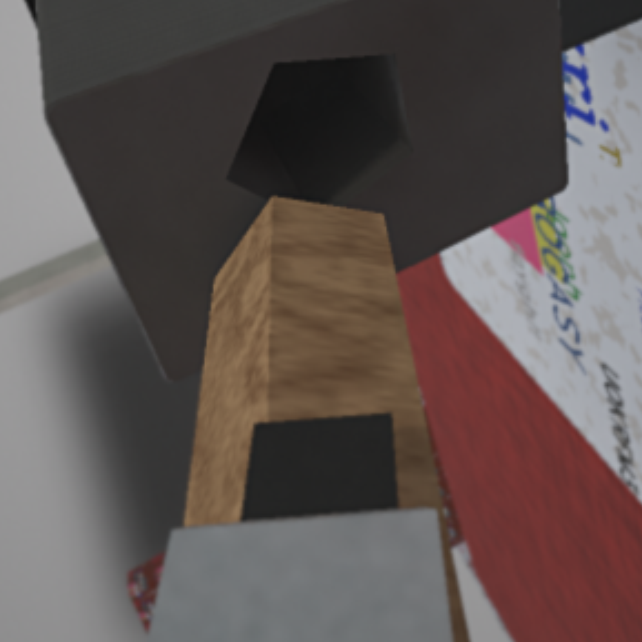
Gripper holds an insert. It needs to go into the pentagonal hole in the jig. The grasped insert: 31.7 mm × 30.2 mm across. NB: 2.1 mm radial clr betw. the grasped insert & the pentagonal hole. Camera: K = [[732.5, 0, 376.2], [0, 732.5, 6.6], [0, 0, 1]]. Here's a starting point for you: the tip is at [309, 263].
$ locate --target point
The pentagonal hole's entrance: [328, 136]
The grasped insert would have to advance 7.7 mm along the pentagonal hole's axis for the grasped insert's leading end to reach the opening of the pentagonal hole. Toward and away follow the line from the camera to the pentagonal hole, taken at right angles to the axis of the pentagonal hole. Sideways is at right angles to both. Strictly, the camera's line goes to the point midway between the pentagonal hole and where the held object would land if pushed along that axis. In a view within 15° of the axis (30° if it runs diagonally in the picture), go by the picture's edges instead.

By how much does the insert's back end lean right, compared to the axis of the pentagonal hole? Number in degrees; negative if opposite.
-15.4

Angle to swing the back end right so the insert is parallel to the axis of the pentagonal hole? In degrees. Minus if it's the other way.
15.4

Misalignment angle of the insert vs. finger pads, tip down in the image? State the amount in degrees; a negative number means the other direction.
-3.2

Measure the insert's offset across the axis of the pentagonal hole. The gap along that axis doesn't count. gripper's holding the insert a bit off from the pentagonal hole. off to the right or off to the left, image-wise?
to the left

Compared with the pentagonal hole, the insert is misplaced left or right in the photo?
Left

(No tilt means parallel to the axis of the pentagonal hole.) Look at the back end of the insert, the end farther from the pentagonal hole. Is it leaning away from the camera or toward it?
Toward it

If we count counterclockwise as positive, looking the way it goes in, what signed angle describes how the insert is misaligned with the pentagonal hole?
-8.6°

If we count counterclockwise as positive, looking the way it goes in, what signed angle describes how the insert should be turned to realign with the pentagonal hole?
8.6°

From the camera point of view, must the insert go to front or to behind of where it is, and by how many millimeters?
To front, 15.9 mm

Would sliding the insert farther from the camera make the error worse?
Yes

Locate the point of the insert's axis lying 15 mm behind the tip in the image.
[312, 327]

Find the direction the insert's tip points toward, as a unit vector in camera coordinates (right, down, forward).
[-0.12, -0.36, 0.93]

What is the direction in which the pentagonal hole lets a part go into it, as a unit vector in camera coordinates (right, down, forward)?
[-0.42, -0.36, 0.83]

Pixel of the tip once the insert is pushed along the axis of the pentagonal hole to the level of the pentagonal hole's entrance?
[295, 236]
